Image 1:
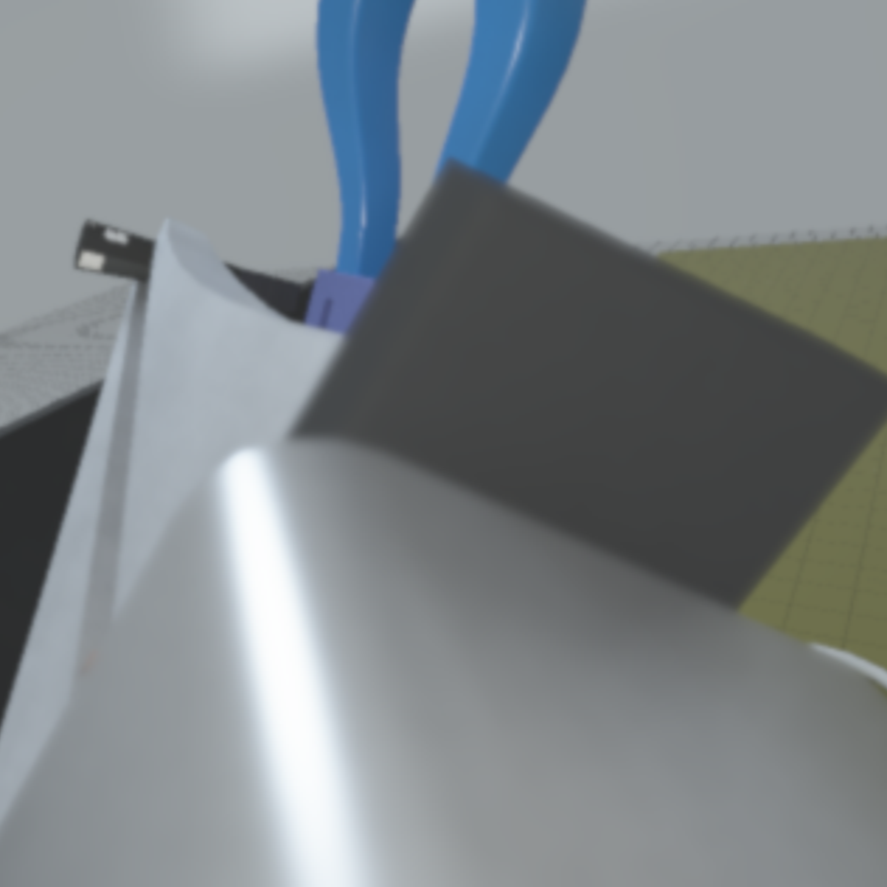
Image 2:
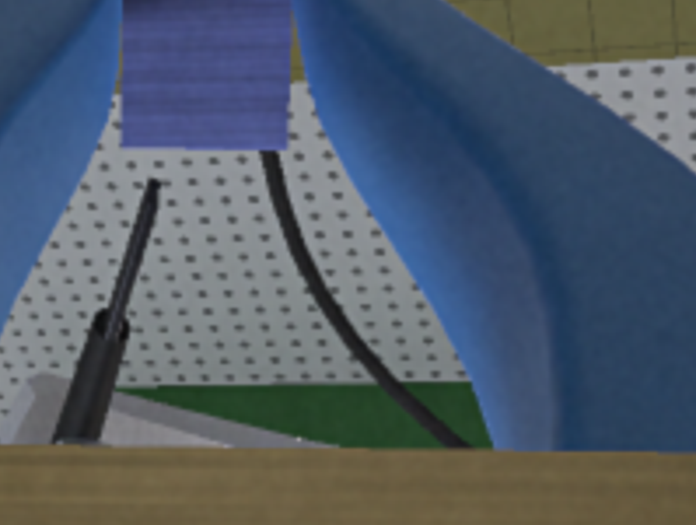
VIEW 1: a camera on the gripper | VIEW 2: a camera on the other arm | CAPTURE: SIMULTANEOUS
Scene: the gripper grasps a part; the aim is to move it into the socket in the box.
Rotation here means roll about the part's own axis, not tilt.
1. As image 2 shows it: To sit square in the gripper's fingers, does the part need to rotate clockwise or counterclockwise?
counterclockwise

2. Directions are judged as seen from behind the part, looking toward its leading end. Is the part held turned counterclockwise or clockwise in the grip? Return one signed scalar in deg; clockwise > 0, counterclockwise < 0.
-21

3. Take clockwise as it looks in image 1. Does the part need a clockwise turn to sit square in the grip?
yes

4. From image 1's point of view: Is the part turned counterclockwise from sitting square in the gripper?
yes
